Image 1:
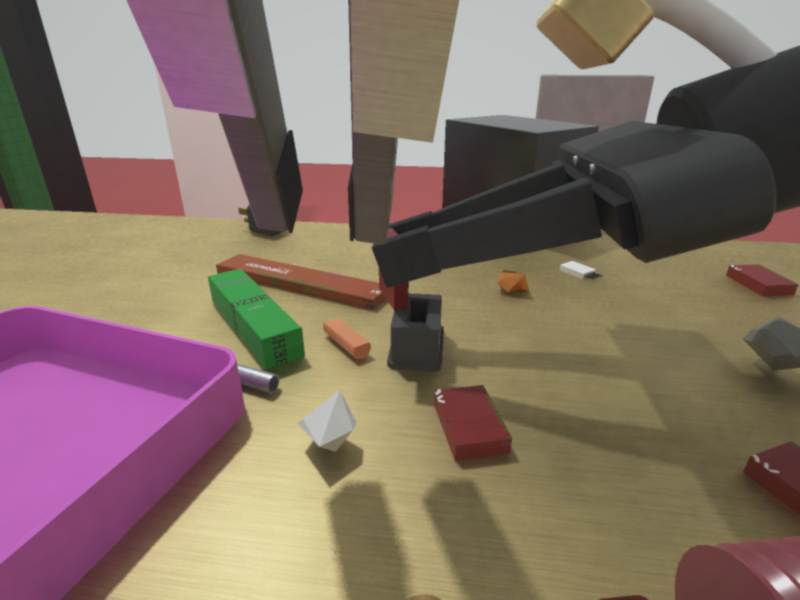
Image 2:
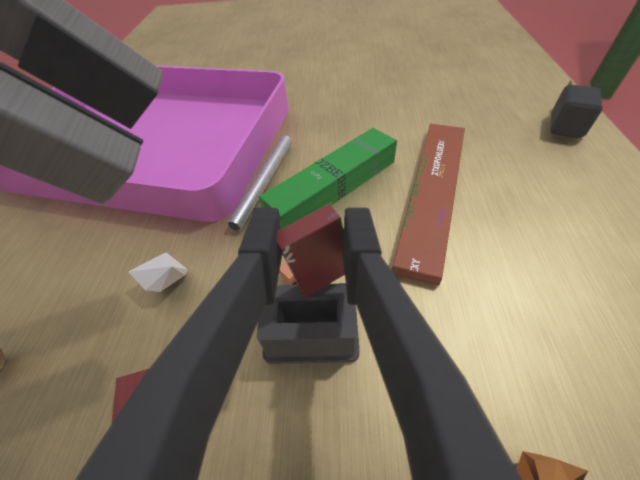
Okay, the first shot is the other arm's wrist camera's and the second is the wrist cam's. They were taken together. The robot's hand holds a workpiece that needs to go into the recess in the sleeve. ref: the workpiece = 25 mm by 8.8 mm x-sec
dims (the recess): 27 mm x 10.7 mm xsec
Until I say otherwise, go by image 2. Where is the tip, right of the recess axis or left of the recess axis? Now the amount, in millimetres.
right, 10.3 mm
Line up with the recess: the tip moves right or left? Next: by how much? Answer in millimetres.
left, 10.3 mm
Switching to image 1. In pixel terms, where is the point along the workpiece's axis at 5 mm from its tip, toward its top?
(393, 290)
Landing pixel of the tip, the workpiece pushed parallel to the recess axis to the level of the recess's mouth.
(393, 302)
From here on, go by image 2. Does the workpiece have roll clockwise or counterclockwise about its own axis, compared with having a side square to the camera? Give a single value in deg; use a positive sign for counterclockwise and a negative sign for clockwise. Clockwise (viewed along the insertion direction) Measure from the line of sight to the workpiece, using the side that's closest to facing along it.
12
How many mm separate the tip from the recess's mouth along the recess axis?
2.8 mm
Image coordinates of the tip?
(324, 277)
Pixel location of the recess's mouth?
(306, 310)
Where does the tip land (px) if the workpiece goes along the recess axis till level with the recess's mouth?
(324, 280)
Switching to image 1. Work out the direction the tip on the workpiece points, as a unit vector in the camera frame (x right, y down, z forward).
[0.00, 0.83, 0.55]
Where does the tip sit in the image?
(393, 297)
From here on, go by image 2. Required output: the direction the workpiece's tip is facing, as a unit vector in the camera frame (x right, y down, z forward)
[0.19, 0.60, 0.78]
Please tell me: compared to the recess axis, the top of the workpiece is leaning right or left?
left
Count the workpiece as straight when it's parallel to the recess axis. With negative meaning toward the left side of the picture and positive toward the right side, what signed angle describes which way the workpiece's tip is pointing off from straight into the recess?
+7°
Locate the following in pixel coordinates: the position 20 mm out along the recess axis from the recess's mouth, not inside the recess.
(301, 287)
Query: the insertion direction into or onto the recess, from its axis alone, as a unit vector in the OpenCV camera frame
[0.07, 0.62, 0.78]
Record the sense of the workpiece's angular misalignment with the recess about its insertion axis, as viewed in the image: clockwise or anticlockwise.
anticlockwise
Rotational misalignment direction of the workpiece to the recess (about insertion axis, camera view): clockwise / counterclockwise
counterclockwise
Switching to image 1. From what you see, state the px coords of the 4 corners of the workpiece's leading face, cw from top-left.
(379, 288), (392, 285), (408, 307), (394, 310)
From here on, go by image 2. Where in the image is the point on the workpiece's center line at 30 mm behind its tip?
(311, 238)
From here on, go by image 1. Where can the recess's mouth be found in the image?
(417, 309)
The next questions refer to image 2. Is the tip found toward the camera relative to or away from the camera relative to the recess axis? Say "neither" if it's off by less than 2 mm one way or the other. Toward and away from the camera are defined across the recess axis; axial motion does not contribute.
away
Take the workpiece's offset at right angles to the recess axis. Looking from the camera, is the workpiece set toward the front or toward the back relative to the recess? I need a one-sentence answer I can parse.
It is set toward the back.
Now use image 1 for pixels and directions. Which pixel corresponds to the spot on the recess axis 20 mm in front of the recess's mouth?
(418, 277)
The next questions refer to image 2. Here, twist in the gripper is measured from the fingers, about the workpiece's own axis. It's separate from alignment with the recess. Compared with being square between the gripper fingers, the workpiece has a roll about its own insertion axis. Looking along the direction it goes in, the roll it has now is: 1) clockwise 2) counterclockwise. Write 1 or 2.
2
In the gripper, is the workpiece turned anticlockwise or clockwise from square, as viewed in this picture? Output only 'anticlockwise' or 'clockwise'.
anticlockwise
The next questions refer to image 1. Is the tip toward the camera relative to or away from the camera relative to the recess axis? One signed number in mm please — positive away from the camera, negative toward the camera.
9.7
